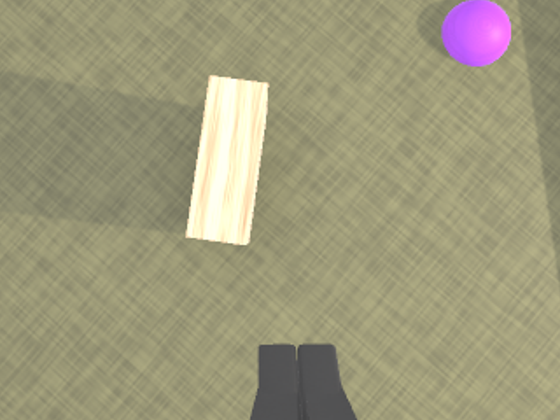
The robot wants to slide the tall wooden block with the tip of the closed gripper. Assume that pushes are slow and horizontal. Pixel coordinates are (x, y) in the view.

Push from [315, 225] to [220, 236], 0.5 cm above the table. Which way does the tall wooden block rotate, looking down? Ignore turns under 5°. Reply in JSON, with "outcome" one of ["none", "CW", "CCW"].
{"outcome": "CW"}
